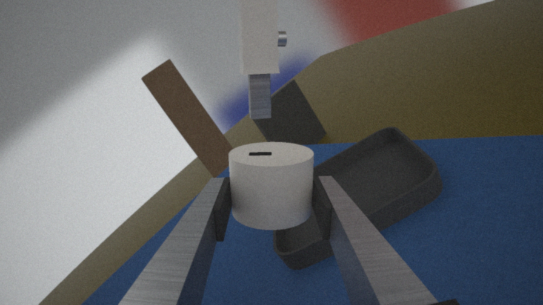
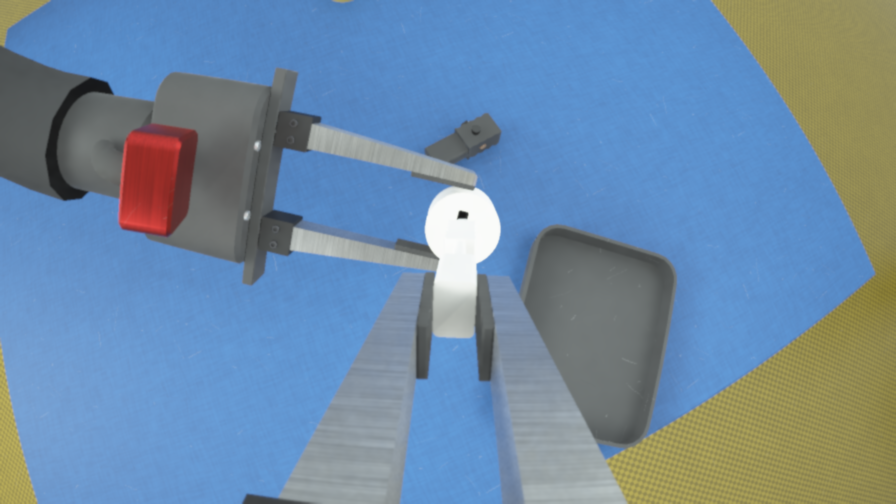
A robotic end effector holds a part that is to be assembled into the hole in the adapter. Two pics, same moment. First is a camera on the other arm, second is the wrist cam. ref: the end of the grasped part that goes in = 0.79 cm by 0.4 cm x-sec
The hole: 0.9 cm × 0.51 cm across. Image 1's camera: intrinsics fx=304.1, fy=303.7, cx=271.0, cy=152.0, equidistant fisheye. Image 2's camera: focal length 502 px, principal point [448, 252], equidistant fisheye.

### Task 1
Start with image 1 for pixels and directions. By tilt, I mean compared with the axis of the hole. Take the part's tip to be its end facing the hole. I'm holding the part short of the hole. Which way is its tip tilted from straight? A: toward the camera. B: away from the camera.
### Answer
B
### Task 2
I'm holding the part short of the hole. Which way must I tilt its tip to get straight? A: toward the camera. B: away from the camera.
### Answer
A
